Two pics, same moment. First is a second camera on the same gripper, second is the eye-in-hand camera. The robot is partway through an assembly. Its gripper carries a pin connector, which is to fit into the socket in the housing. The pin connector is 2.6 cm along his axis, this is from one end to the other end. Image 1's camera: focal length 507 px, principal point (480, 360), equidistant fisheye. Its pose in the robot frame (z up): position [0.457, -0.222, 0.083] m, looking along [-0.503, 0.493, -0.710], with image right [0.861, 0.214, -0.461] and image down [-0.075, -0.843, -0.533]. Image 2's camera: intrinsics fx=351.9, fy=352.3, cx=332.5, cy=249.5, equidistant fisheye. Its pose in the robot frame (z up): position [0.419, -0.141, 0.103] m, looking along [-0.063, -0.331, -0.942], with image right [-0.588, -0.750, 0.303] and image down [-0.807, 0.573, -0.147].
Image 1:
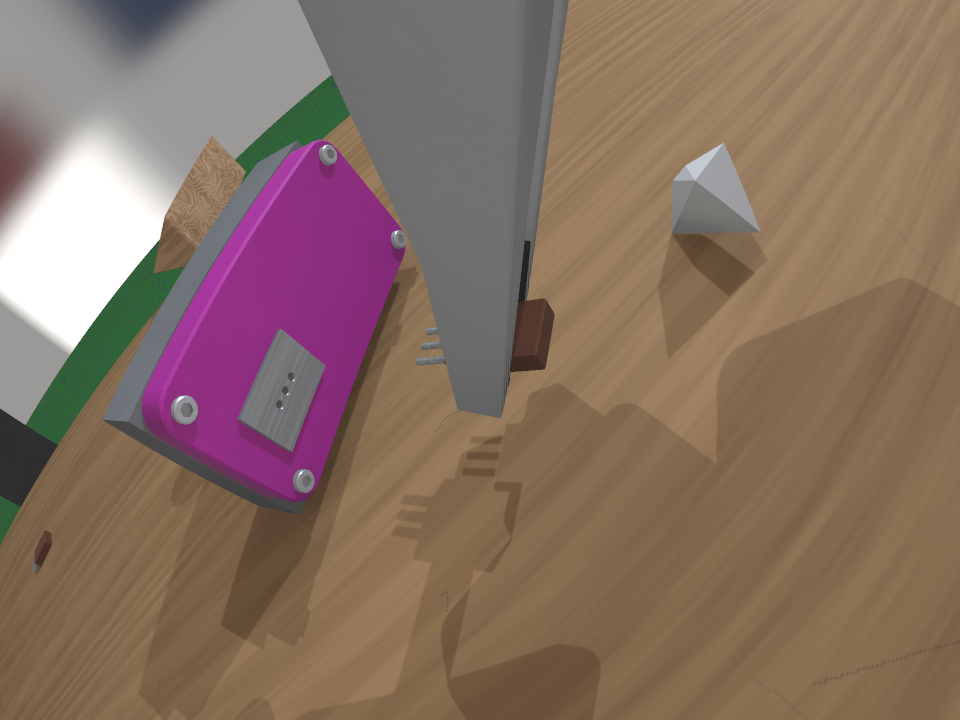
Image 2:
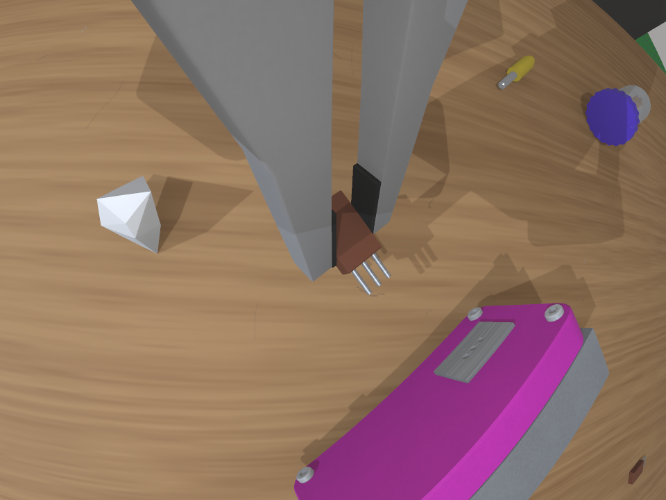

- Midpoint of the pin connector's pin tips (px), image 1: (422, 346)
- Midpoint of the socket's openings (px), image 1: (285, 390)
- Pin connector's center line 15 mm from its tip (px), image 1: (491, 339)
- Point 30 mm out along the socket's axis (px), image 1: (388, 384)
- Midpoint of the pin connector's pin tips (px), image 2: (379, 285)
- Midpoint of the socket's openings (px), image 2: (473, 348)
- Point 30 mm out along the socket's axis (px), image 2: (417, 263)
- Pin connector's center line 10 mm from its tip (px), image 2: (357, 253)
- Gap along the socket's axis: 31.5 mm
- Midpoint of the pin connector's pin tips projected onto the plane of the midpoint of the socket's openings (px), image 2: (441, 372)
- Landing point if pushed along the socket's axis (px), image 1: (314, 359)
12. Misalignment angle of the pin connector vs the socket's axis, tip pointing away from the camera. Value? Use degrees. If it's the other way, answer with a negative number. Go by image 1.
0
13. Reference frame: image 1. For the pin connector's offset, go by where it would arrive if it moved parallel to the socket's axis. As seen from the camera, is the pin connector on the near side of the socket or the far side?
far
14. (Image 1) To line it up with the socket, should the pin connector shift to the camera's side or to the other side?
the camera's side
